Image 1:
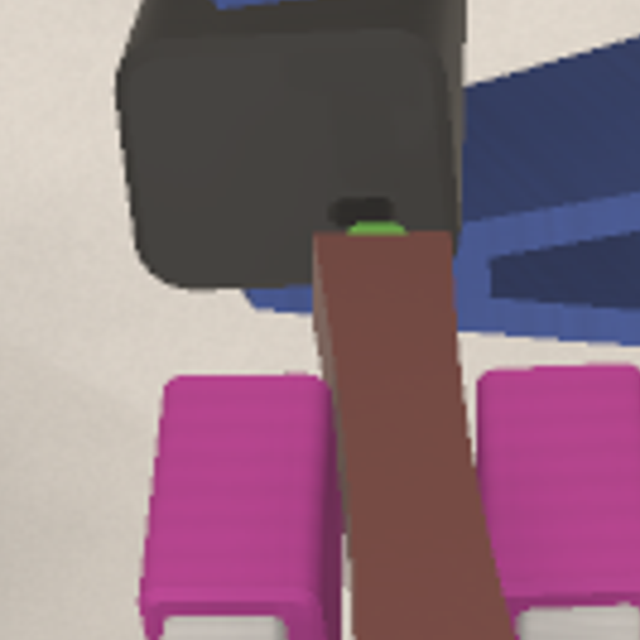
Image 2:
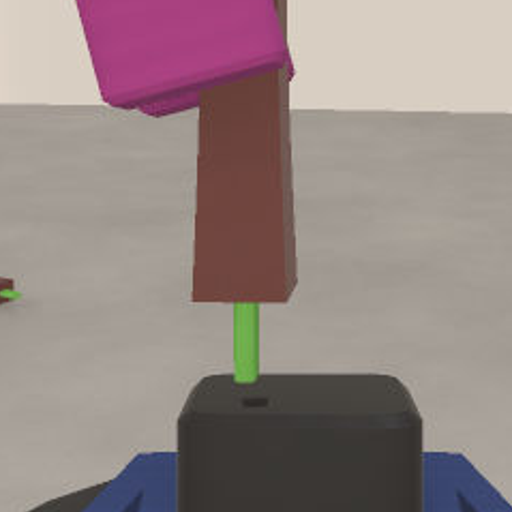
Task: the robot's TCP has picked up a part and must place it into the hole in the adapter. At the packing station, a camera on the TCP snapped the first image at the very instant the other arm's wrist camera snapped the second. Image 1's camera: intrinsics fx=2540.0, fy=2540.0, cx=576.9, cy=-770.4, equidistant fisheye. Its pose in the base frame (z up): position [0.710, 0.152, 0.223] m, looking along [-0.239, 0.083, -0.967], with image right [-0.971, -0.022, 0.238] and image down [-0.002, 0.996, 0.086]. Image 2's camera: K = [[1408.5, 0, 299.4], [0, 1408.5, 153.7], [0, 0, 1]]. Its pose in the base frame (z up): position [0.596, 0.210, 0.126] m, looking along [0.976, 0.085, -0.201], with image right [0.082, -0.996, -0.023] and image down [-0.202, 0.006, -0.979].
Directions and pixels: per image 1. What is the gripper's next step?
Swing the part's back end 5° left, pivoting on its tip. Roll it 5° counterclockwise, as seen from its back end. Shift the part 0.9 mm left. Then push it straight in.
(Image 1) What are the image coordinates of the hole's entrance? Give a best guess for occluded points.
[362, 213]
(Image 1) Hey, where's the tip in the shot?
[376, 235]
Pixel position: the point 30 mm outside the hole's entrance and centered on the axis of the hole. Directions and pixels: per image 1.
[333, 486]
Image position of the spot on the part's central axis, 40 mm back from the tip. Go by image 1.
[426, 631]
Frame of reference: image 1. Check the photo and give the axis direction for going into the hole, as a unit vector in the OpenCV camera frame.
[-0.03, -0.08, 1.00]
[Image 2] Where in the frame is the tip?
[246, 376]
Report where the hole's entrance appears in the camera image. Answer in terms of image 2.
[254, 401]
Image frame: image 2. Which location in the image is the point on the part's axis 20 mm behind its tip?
[245, 87]
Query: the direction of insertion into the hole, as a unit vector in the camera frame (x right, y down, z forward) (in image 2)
[0.00, 1.00, 0.00]
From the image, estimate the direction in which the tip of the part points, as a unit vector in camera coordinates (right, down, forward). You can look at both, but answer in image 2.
[0.00, 1.00, 0.09]
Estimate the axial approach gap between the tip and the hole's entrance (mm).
1.9 mm
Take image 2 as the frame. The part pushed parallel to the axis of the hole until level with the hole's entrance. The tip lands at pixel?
[246, 403]
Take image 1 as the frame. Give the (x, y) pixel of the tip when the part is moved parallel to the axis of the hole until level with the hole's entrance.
[377, 220]
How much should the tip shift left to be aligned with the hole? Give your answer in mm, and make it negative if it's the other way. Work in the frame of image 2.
-0.6
